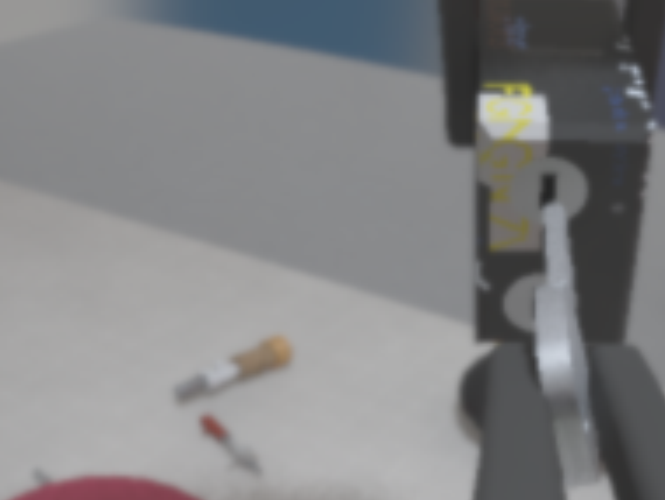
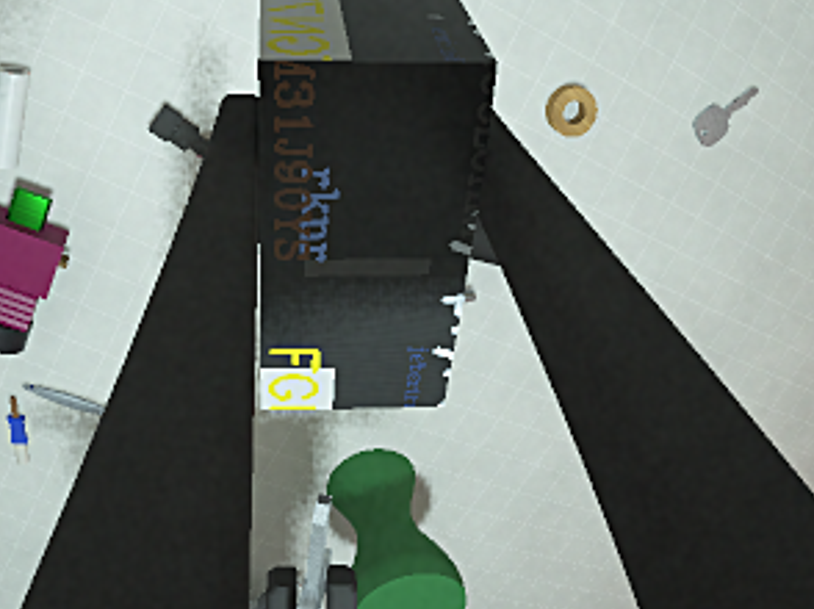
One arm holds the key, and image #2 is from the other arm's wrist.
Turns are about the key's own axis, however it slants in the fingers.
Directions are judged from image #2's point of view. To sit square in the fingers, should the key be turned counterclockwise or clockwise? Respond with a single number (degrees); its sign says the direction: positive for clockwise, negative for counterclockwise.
-15
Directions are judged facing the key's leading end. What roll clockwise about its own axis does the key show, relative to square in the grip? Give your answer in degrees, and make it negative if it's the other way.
15
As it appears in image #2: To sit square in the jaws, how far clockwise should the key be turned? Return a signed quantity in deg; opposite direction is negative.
-15
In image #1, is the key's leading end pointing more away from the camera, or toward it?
Away
